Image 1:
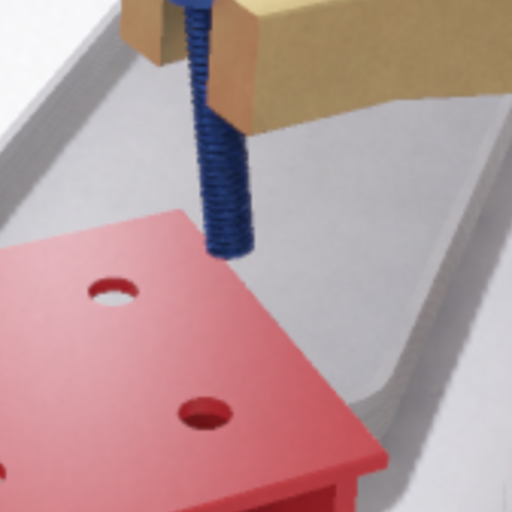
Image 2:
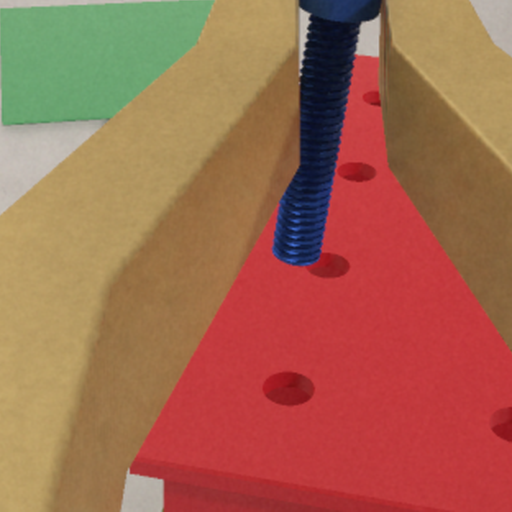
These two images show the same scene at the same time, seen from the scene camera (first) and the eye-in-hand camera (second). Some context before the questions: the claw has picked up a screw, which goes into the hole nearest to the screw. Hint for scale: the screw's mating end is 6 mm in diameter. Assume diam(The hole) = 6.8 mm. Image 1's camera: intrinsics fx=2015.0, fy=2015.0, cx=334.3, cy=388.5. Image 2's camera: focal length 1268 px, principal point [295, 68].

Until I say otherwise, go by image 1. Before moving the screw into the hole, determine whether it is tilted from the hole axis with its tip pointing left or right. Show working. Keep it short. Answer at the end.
Tip at [230, 248]
20 mm back along its center line: [217, 90]
If it were straight, that would be at [233, 95]
The difference has a component of 16.8 px left
At about 9.08 px/mm, that's 16.8 / 9.08 = 1.9 mm
Its tail end leans asin(1.9 / 20) = 5° that way, so its tip points right
Answer: Right

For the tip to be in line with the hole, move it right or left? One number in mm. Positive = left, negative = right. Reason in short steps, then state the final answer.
Tip at [230, 248], hole at [205, 413]
Gap along the axis ≈ 22.7 mm
Pushed straight in, it lands at [226, 404]
Its miss has a component of 21.3 px right
Scale that way ≈ 8.19 px/mm
Offset = 21.3 / 8.19 = 2.6 mm
Answer: 2.6

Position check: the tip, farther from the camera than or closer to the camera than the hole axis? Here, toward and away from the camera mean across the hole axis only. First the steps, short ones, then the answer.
Image 1: tip at [230, 248], hole at [205, 413]
Image 2: tip at [295, 254], hole at [288, 388]
Let g be the gap along the axis, d the offset away from image 1's camera, and s the offset to the right in image 1
s ≈ 2.6 mm
In image 1 it looks 19.2 mm out along the axis: 0.79 g + 0.61 d = 19.2
In image 2 it looks 15.5 mm out along the axis: 0.78 g - 0.36 d - 0.52 s = 15.5
Solving: g = 22.6 mm, d = 2.2 mm
Answer: Farther

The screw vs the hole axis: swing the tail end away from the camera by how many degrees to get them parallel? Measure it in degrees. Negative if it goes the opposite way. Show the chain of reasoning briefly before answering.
Tip at [230, 248]
20 mm back along its center line: [217, 90]
If it were straight, that would be at [233, 95]
The difference has a component of 5.3 px farther from the camera
At about 4.34 px/mm, that's 5.3 / 4.34 = 1.2 mm
Its tail end leans asin(1.2 / 20) = 3° that way, so its tip points closer to the camera
Answer: -3

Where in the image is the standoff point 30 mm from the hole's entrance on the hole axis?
[208, 202]

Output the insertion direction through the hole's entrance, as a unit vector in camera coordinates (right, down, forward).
[-0.05, 0.80, 0.60]

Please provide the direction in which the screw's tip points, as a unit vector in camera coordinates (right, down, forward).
[0.04, 0.84, 0.55]

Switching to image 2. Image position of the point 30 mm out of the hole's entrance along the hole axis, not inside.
[298, 186]

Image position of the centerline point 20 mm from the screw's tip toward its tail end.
[321, 102]

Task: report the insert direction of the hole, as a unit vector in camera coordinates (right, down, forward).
[-0.04, 0.91, 0.42]

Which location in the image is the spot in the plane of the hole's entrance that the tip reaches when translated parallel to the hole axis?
[288, 405]

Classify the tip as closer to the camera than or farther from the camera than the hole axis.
Closer

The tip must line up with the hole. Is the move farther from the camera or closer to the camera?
Farther
